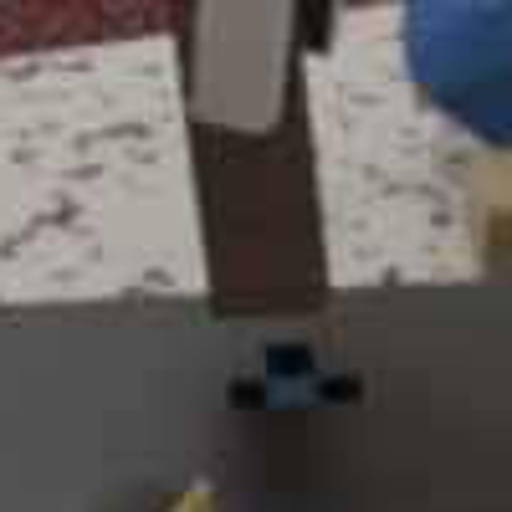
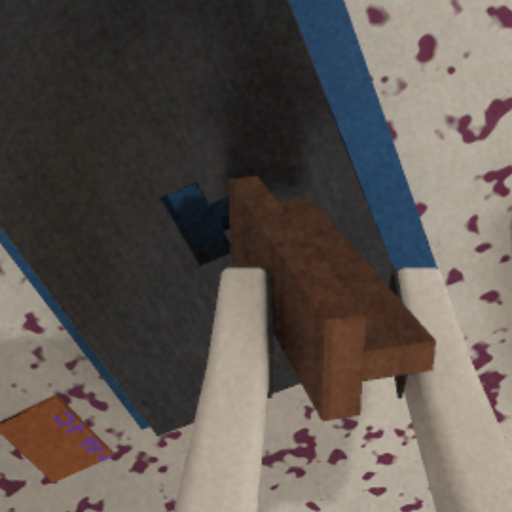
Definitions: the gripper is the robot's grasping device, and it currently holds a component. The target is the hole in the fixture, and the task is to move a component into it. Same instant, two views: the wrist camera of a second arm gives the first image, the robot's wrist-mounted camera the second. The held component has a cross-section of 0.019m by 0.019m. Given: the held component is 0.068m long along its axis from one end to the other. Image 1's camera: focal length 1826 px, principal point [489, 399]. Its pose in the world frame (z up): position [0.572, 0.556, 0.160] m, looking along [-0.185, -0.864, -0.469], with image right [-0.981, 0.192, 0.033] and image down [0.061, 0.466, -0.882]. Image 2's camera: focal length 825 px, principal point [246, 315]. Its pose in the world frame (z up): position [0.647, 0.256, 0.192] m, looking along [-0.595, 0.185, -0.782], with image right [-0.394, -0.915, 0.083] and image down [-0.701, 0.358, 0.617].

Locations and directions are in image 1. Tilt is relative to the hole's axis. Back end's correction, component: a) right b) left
a

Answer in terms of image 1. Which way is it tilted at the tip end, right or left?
right

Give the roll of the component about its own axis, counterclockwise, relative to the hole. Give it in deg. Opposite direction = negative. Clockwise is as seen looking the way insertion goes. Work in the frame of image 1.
-23.7

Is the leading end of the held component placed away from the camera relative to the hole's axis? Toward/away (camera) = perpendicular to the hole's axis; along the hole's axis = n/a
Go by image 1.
Yes

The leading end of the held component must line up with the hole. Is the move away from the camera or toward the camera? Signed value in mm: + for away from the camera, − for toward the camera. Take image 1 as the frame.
-11.6

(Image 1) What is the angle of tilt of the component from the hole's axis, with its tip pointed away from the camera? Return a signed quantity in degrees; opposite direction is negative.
-11.8

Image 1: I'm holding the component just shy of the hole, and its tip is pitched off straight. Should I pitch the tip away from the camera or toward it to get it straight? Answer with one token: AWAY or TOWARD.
AWAY

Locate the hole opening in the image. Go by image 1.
[294, 372]

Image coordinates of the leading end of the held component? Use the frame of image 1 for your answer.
[285, 302]

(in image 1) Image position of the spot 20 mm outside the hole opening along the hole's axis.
[292, 260]

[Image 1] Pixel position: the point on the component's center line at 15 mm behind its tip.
[274, 214]

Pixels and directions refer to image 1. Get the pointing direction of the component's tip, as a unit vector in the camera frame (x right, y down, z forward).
[0.09, 0.95, 0.29]

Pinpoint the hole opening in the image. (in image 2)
[221, 216]

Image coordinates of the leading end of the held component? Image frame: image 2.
[269, 213]

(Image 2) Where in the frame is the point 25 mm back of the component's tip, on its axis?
[301, 257]

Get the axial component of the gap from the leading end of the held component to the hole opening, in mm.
7.2 mm

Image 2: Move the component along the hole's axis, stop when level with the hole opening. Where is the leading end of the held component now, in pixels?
[266, 197]

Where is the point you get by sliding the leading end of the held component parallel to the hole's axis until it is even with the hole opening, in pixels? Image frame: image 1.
[286, 341]

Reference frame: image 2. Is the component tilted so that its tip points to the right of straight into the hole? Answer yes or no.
no

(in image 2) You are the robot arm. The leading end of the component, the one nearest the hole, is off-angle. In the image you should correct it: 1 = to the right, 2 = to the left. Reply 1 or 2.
1

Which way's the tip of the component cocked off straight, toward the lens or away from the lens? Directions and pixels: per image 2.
Away
